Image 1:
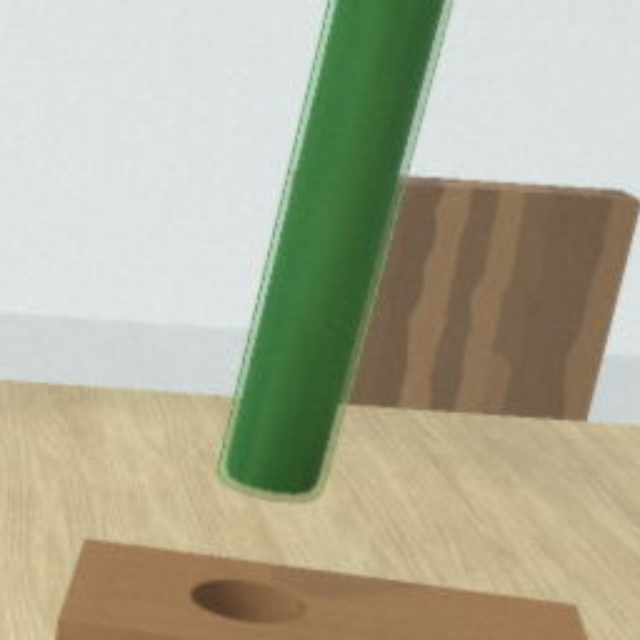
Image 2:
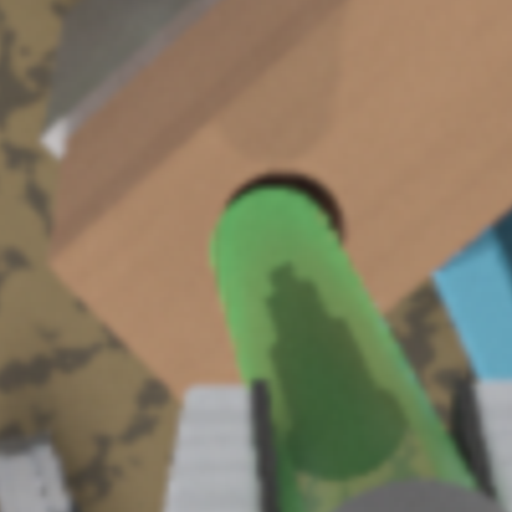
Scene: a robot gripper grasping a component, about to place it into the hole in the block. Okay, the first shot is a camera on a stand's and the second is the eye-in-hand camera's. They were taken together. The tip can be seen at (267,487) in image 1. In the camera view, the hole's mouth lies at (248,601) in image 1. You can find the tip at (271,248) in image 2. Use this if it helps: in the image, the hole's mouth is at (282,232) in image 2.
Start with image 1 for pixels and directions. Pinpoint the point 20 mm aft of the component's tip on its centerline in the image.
(311,313)
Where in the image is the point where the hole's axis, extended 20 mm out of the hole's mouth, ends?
(277,434)
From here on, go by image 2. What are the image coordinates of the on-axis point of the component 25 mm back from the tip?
(298,314)
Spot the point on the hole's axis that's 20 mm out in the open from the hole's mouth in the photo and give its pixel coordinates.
(296,292)
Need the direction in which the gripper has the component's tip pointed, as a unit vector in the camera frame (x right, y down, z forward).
[-0.06, -0.25, 0.97]
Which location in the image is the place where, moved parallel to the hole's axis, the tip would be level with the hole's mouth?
(264,212)
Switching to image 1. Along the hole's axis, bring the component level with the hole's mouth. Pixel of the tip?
(249,592)
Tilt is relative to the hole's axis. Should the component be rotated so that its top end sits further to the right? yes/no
no
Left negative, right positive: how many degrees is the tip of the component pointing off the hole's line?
-4°
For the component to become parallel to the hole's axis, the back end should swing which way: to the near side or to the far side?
Near side
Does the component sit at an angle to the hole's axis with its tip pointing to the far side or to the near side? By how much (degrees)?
2 degrees to the near side
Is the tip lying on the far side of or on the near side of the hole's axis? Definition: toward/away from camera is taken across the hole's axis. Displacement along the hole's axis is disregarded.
Far side
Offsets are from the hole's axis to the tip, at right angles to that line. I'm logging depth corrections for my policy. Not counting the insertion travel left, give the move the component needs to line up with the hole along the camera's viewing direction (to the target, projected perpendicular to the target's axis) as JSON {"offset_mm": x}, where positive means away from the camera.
{"offset_mm": -2.9}
